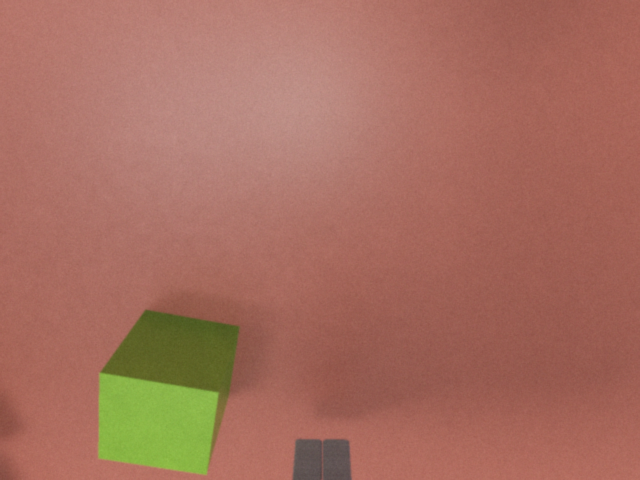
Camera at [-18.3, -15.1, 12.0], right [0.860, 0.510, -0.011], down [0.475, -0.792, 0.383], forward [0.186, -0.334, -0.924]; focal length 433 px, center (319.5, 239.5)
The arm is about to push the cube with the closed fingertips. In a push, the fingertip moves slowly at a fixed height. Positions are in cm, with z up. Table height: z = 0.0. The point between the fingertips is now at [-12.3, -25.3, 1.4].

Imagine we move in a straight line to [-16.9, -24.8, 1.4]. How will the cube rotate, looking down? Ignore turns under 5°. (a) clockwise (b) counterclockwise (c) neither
b

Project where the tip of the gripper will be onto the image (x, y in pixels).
[201, 379]

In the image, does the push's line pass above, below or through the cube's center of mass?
Above it

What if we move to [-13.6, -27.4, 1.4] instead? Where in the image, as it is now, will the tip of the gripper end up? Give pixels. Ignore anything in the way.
[259, 472]

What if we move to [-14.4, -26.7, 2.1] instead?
[244, 469]
